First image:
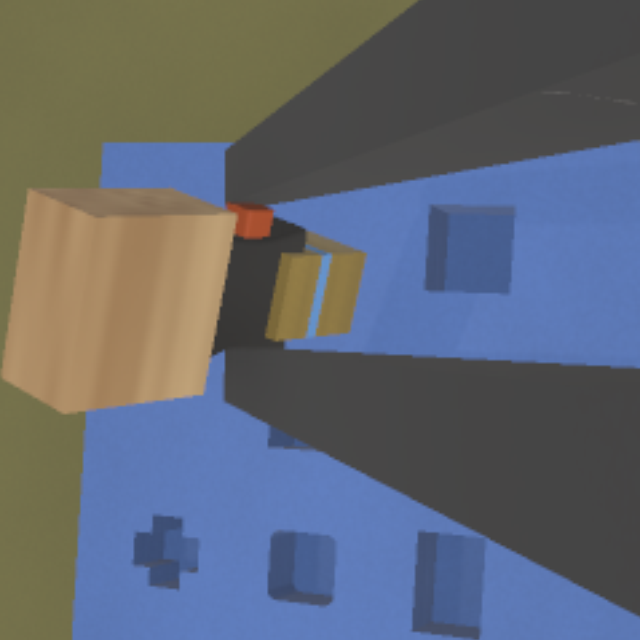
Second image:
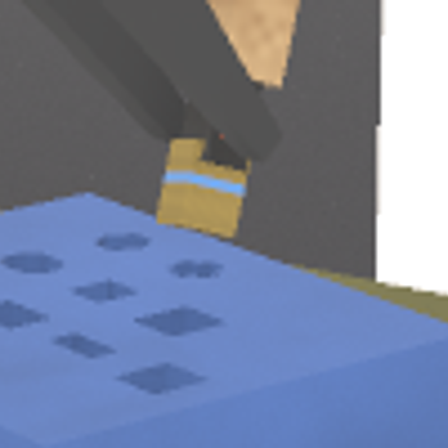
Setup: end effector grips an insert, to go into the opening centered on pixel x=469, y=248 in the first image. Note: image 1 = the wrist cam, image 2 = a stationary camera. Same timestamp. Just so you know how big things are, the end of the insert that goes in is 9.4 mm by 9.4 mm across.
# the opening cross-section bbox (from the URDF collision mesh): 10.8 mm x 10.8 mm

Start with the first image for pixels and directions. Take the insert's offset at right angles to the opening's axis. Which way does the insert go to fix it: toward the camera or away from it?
Toward the camera, 9 mm.
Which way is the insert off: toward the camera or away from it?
Away from the camera, 9 mm.
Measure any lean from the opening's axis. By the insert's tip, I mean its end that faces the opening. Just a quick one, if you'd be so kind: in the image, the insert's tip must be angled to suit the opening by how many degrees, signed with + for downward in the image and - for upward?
+13°
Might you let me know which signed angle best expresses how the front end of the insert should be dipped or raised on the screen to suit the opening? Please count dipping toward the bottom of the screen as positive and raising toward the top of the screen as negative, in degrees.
+13°
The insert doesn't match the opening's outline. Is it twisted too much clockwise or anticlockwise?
clockwise
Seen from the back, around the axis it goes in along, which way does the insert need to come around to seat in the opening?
Counterclockwise
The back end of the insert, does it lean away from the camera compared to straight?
Yes
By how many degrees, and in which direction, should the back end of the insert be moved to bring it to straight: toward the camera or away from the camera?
19°, toward the camera
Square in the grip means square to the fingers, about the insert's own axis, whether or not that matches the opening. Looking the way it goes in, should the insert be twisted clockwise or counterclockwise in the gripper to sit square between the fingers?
It should be twisted counterclockwise in the gripper.
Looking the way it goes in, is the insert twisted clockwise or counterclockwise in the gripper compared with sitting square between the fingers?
It's twisted clockwise in the gripper.
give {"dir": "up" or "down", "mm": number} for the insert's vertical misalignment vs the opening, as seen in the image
{"dir": "down", "mm": 9}
